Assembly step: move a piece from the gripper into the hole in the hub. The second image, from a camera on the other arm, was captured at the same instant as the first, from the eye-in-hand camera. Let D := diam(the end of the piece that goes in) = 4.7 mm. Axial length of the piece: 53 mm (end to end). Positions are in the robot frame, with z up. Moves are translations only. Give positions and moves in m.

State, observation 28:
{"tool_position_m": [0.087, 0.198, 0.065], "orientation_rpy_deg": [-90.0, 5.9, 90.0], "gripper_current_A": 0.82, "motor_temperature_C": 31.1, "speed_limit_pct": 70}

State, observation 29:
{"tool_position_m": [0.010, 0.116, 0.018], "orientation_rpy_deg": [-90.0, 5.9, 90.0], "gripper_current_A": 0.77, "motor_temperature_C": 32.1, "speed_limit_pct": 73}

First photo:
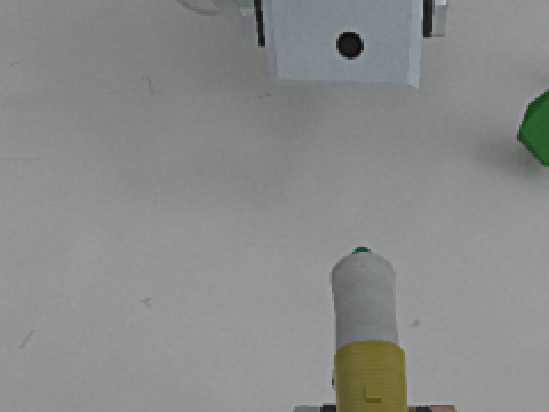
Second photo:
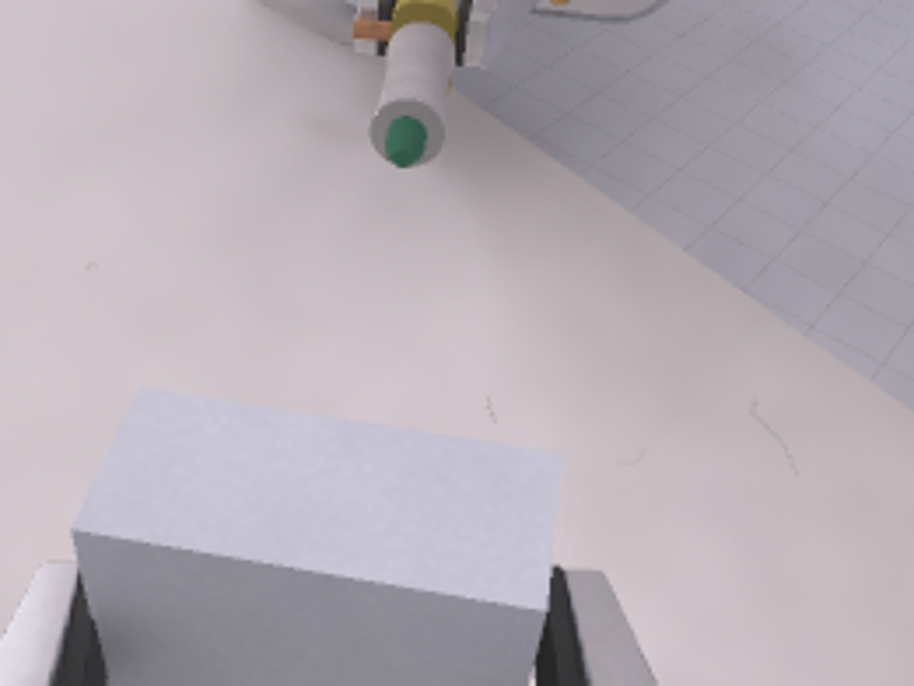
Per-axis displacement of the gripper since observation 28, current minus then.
[-0.077, -0.082, -0.047]

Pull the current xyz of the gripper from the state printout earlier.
[0.010, 0.116, 0.018]
